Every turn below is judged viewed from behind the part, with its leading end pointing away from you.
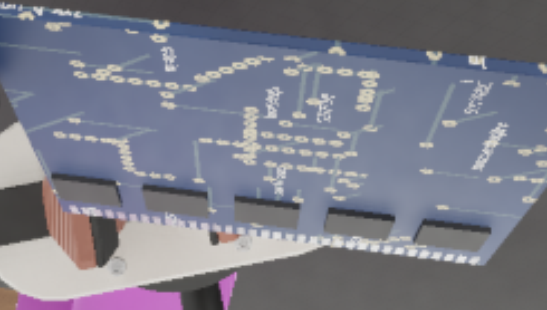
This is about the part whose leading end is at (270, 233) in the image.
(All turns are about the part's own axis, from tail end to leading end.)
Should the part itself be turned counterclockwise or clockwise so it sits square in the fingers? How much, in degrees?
Counterclockwise, 2°
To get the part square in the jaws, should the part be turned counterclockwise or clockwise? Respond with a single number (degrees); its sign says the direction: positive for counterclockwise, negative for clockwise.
2
